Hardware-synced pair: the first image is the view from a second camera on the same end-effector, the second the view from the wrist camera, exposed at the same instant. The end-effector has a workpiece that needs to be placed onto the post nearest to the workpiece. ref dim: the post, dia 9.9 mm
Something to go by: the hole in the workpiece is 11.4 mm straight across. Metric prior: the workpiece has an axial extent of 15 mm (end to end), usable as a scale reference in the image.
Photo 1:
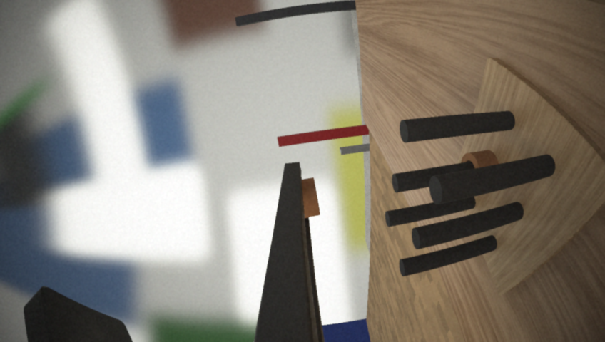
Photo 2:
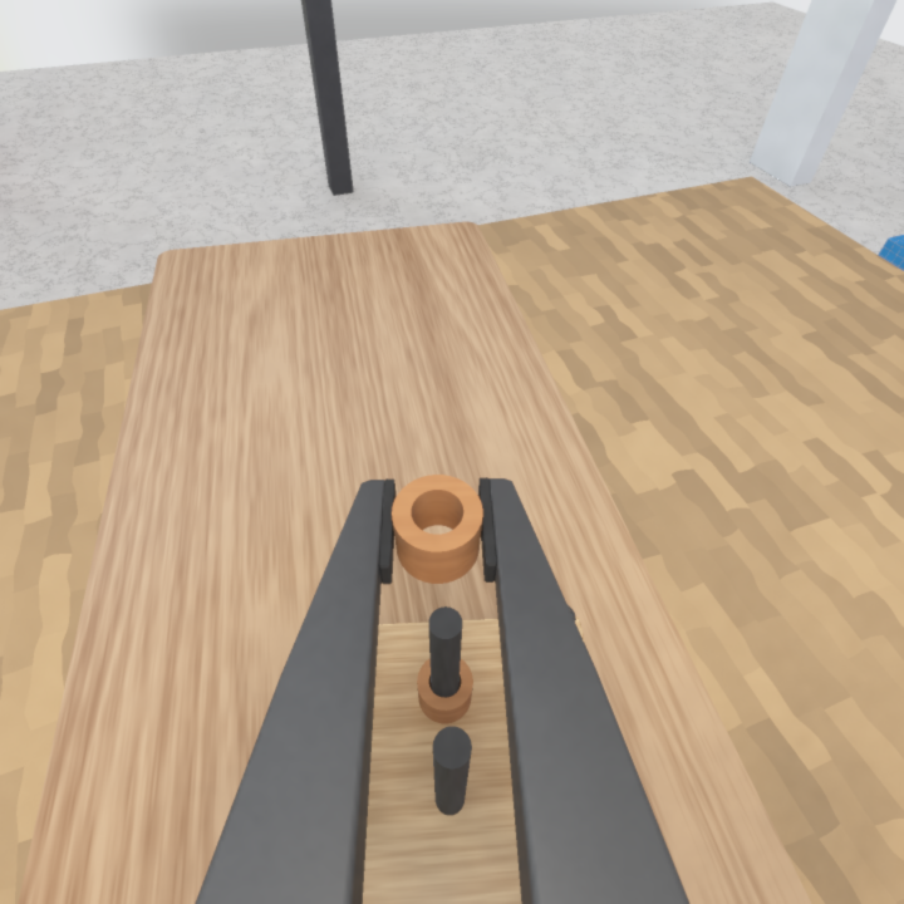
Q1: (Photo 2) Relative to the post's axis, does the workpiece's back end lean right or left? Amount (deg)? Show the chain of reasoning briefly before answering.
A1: Leading end at (438, 546)
10 mm back along its center line: (437, 524)
If it were straight, that would be at (437, 522)
The difference has a component of 0.1 px left
At about 4.48 px/mm, that's 0.1 / 4.48 = 0.0 mm
Its back end leans asin(0.0 / 10) = 0° that way
=> 0°

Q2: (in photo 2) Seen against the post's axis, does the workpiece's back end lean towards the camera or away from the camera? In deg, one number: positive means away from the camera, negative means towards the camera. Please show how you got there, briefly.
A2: If it were straight, the workpiece would be seen about 32° from end-on
It's seen about 29° from end-on
Its back end leans 32 - 29 = 3° towards the camera, so its leading end points away from the camera
=> -3

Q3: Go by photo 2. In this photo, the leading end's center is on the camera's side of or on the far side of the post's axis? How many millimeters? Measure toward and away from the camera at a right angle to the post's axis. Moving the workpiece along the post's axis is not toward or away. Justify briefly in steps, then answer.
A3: Photo 2: leading end at (438, 546), post at (445, 622)
Photo 1: leading end at (317, 196), post at (394, 183)
Let g be the gap along the axis, d the offset away from photo 2's camera, and s the offset to the right in photo 2
s ≈ -1.9 mm
In photo 2 it looks 17.3 mm out along the axis: 0.42 g + 0.91 d + 0.01 s = 17.3
In photo 1 it looks 39.1 mm out along the axis: 0.96 g + 0.18 d - 0.24 s = 39.1
Solving: g = 40.2 mm, d = 0.5 mm
=> Far side, 0.5 mm

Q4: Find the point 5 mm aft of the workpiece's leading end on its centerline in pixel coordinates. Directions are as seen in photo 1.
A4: (307, 198)

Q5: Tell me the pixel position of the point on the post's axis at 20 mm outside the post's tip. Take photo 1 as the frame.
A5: (357, 189)

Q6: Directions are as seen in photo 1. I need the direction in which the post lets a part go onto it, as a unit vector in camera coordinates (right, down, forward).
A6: [0.99, -0.14, -0.04]

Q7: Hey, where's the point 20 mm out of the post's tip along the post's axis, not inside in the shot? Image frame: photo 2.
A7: (445, 589)

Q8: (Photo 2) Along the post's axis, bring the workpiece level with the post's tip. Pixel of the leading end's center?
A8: (438, 620)

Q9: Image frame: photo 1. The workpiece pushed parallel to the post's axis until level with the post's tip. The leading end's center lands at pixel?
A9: (394, 184)
